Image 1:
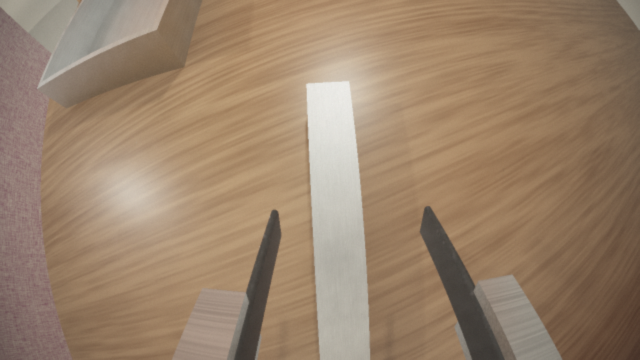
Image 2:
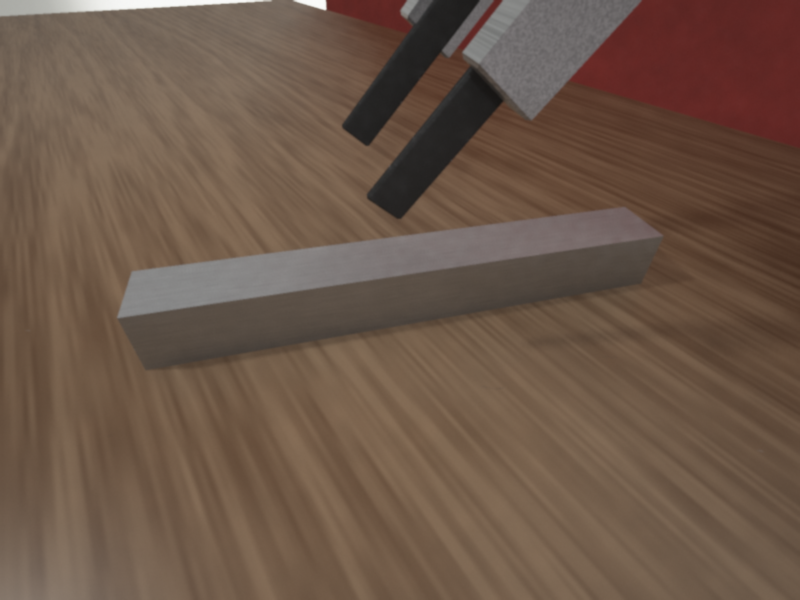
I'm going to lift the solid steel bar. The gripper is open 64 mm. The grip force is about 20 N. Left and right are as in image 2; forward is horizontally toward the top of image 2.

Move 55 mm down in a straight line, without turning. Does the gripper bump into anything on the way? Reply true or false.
false
